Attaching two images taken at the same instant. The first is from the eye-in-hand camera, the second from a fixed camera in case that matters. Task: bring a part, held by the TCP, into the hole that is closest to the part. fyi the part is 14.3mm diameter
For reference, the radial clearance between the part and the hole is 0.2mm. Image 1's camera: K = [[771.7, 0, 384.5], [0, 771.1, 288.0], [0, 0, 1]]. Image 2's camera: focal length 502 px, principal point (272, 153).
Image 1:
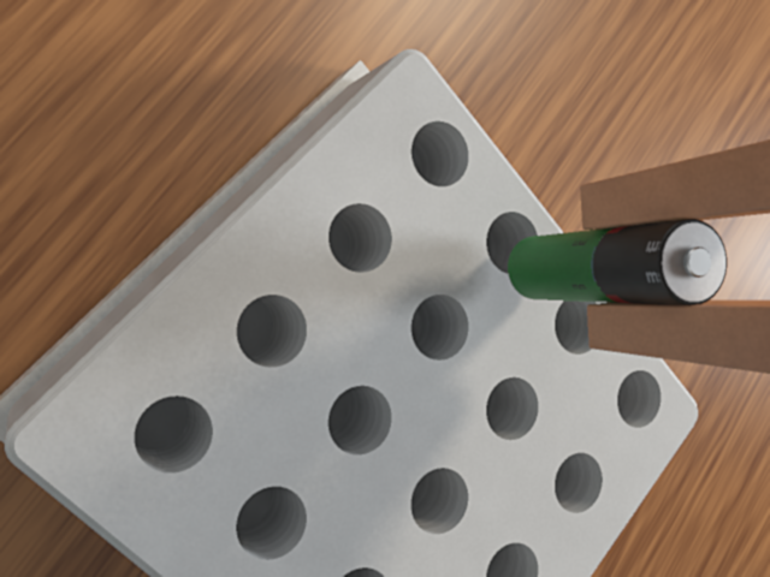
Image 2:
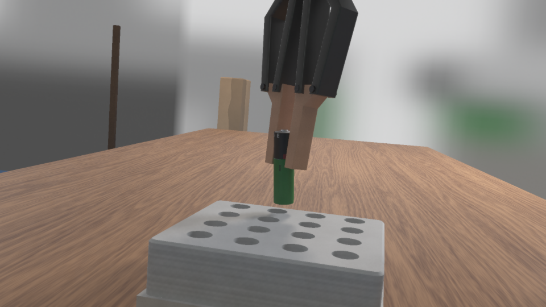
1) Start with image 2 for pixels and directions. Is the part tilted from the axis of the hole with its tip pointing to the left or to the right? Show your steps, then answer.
Tip at (283, 202)
50 mm back along its center line: (284, 131)
If it were straight, that would be at (289, 131)
The difference has a component of 5.2 px to the left
At about 1.46 px/mm, that's 5.2 / 1.46 = 3.6 mm
Its tail end leans asin(3.6 / 50) = 4° that way, so its tip points to the right
Final answer: Right
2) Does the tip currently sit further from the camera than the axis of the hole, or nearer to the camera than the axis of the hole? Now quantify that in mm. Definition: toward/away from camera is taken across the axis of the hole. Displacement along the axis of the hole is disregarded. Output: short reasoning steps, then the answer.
Image 2: tip at (283, 202), hole at (277, 211)
Image 1: tip at (534, 267), hole at (512, 243)
Let g be the gap along the axis, d the offset away from image 2's camera, and s the offset to the right in image 2
s ≈ 4.0 mm
In image 2 it looks 6.3 mm out along the axis: 0.98 g + 0.22 d = 6.3
In image 1 it looks 6.0 mm across the axis (down is positive): -0.76 d + 0.65 s = 6.0
Solving: g = 7.4 mm, d = -4.5 mm
Final answer: Nearer, 4.5 mm
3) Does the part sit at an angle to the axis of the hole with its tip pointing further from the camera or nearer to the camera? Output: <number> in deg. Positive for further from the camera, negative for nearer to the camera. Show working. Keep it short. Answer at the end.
If it were straight, the part would be seen about 78° from end-on
It's seen about 75° from end-on
Its tail end leans 78 - 75 = 3° nearer to the camera, so its tip points further from the camera
Final answer: 3
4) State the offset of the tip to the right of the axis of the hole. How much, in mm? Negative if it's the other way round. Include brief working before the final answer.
Tip at (283, 202), hole at (277, 211)
Gap along the axis ≈ 7.5 mm
Pushed straight in, it lands at (282, 212)
Its miss has a component of 5.7 px to the right
Scale that way ≈ 1.42 px/mm
Offset = 5.7 / 1.42 = 4.0 mm
Final answer: 4.0
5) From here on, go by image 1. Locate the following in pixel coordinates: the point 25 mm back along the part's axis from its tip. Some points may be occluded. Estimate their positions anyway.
(602, 265)
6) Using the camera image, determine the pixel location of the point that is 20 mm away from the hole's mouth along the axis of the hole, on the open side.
(567, 237)
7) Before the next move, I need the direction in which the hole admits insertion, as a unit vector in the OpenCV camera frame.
[-0.43, 0.00, 0.91]
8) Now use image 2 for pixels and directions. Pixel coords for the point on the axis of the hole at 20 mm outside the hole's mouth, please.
(279, 183)
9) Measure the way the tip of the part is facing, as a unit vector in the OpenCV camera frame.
[0.00, 0.99, 0.17]
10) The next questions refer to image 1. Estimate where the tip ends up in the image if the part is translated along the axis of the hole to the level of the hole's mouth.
(515, 268)
